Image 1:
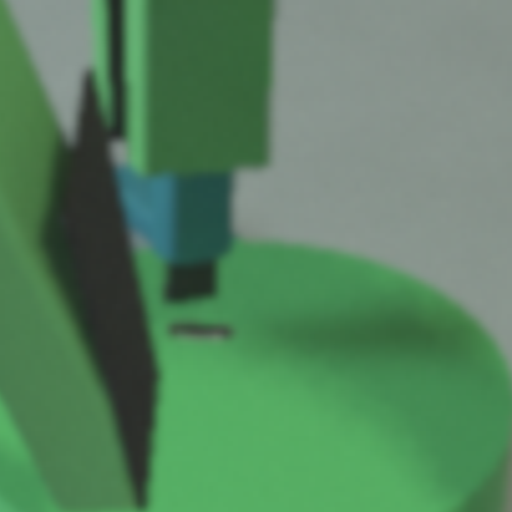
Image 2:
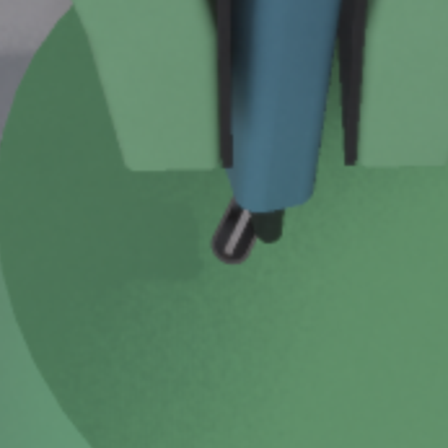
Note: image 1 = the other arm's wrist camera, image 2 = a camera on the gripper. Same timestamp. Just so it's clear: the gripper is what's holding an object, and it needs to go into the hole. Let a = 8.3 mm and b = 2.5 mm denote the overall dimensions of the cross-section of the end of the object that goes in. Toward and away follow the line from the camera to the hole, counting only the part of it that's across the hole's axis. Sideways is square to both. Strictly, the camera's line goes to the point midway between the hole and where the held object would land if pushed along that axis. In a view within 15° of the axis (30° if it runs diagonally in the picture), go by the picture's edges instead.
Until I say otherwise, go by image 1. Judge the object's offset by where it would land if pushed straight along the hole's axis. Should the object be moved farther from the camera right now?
Yes
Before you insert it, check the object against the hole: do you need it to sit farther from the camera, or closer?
Farther
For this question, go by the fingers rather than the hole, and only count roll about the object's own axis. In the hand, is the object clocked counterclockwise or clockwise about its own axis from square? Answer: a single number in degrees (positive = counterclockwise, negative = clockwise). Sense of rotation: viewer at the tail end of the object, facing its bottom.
14
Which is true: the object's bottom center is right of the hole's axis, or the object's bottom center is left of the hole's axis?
Left
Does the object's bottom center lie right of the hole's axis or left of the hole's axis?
Left
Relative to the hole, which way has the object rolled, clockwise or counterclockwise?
Counterclockwise
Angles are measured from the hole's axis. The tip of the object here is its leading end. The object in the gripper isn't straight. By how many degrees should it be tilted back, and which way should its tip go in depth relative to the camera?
11°, tip away from the camera
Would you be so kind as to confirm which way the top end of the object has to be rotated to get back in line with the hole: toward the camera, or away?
Toward
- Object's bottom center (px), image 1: (190, 299)
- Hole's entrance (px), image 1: (200, 331)
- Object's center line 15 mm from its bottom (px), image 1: (193, 197)
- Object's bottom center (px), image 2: (260, 208)
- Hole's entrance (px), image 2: (242, 222)
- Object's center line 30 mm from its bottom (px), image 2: (282, 11)
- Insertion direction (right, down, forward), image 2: [-0.22, 0.56, 0.80]
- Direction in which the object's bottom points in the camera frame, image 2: [-0.04, 0.64, 0.77]
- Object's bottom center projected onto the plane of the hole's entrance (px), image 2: (246, 236)
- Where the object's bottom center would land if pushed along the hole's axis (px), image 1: (191, 334)
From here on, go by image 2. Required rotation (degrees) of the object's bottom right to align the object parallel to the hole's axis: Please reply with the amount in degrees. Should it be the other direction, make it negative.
-11
